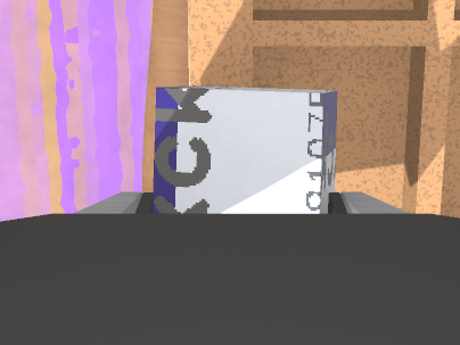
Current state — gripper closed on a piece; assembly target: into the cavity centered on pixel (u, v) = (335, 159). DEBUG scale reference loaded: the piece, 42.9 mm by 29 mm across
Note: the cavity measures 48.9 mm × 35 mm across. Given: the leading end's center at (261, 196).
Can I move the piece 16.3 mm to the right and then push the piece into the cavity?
No. Tilt the piece's rear end 10° to the right and 17° away from the viewer, pivoting on its leading end. Then make that move, and slide it straight in.
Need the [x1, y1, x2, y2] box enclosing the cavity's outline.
[251, 46, 425, 265]
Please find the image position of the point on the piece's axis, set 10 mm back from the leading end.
(250, 204)
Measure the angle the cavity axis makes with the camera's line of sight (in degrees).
22
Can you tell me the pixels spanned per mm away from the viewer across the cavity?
4.5
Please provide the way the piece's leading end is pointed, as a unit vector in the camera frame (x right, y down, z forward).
[0.23, 0.02, 0.97]
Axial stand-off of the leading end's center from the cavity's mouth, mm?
10.0 mm
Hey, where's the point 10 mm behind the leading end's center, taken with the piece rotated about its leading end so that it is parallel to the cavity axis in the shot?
(262, 218)
